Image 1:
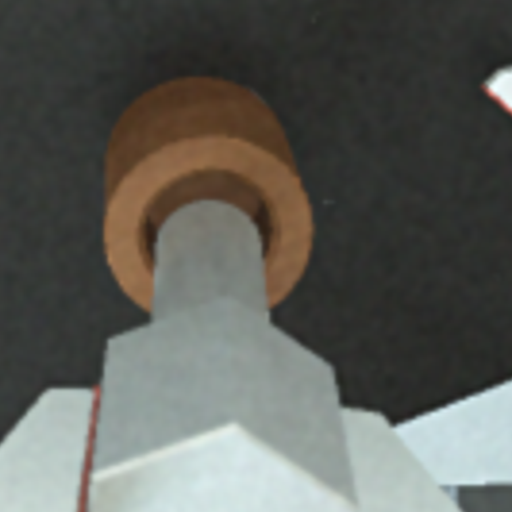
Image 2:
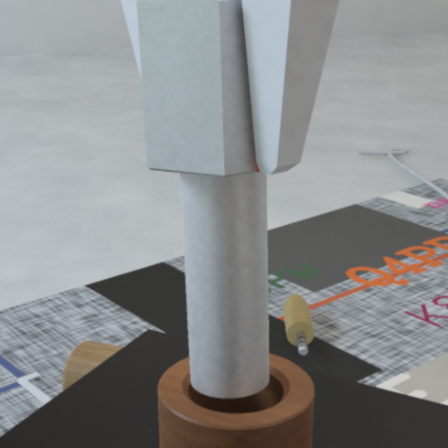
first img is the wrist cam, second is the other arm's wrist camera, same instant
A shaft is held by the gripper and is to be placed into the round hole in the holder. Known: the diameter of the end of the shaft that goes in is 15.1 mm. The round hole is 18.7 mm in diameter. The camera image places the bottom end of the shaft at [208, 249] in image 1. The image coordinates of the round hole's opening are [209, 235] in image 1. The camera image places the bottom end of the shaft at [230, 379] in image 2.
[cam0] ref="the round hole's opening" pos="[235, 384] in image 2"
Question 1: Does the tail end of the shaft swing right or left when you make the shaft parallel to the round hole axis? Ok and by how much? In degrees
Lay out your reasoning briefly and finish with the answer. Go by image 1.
Tip at [208, 249]
50 mm back along its center line: [212, 442]
If it were straight, that would be at [239, 443]
The difference has a component of 26.4 px left
At about 9.19 px/mm, that's 26.4 / 9.19 = 2.9 mm
Its tail end leans asin(2.9 / 50) = 3° that way, so its tip points right
=> Right, 3°
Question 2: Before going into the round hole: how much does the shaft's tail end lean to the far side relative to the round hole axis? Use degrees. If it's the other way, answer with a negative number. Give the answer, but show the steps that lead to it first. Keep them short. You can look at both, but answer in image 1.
Tip at [208, 249]
50 mm back along its center line: [212, 442]
If it were straight, that would be at [239, 443]
The difference has a component of 4.5 px to the near side
At about 8.04 px/mm, that's 4.5 / 8.04 = 0.6 mm
Its tail end leans asin(0.6 / 50) = 1° that way, so its tip points to the far side
=> -1
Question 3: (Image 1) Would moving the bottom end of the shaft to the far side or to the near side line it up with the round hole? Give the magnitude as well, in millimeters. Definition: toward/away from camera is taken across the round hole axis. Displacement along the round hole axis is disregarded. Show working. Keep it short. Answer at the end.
Image 1: tip at [208, 249], round hole at [209, 235]
Image 2: tip at [230, 379], round hole at [235, 384]
Let g be the gap along the axis, d the offset away from image 1's camera, and s the offset to the right in image 1
s ≈ -0.3 mm
In image 1 it looks 1.9 mm out along the axis: 0.41 g + 0.91 d = 1.9
In image 2 it looks 1.0 mm out along the axis: 0.86 g - 0.37 d - 0.34 s = 1.0
Solving: g = 1.6 mm, d = 1.4 mm
=> Near side, 1.4 mm
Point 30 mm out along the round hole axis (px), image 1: [225, 335]
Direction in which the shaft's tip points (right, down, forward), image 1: [0.06, -0.29, 0.96]
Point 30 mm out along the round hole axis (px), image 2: [237, 239]
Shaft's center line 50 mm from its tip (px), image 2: [221, 117]
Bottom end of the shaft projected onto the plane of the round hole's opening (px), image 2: [229, 386]
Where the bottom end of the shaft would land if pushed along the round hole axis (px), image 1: [208, 244]
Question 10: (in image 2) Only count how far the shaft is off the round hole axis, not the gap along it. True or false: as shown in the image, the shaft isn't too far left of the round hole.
False
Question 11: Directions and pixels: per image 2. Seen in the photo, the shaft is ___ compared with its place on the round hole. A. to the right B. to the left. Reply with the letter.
B
